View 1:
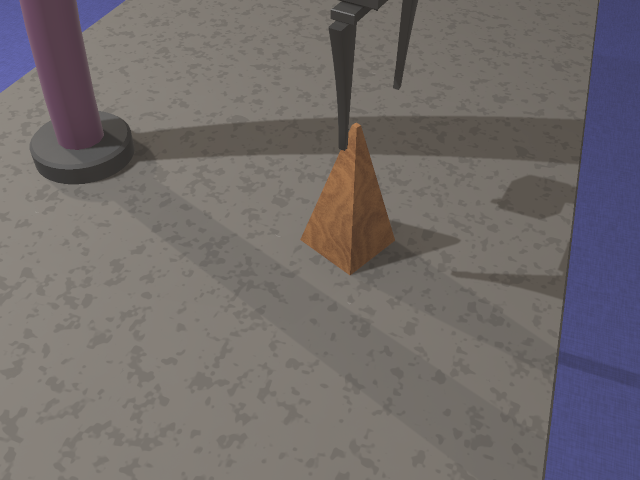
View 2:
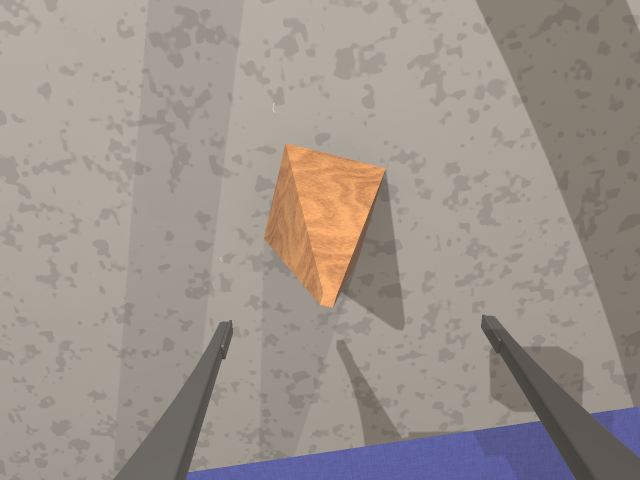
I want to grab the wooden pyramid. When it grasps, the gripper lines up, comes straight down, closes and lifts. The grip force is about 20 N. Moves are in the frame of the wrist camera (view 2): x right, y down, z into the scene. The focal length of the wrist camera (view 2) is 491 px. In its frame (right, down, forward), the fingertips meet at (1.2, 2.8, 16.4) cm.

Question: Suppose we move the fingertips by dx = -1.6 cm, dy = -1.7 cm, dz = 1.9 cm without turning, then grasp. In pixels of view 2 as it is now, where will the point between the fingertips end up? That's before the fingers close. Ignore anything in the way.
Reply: (311, 269)

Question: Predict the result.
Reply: It's held firmly, and lifts cleanly.

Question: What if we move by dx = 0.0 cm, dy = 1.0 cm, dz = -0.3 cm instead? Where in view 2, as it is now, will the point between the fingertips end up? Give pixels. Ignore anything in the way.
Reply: (357, 355)
